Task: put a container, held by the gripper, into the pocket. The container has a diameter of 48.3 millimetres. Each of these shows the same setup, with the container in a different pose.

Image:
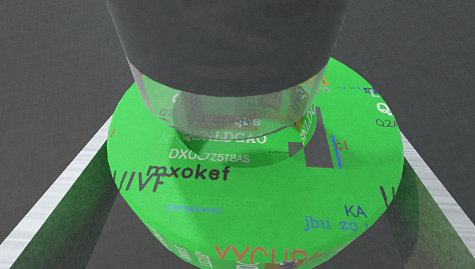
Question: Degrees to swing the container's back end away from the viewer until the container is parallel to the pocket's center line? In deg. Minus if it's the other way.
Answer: 0
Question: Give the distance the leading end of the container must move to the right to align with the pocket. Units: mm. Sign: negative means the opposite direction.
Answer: 5
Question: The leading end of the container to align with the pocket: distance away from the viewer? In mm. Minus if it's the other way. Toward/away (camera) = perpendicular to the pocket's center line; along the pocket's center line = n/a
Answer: 5
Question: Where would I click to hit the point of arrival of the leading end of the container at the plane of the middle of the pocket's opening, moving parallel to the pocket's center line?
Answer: (230, 118)

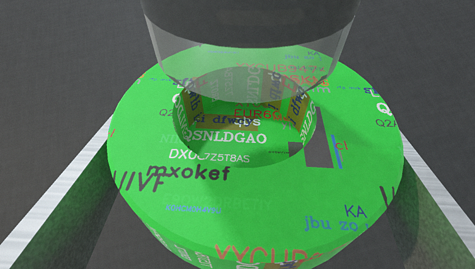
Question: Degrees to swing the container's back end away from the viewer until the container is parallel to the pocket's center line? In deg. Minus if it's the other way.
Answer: 0
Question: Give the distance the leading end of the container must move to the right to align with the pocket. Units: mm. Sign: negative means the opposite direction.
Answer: 0
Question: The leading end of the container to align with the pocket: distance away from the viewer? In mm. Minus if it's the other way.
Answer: 0
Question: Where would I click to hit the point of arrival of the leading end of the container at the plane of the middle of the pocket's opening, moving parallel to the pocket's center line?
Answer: (244, 107)
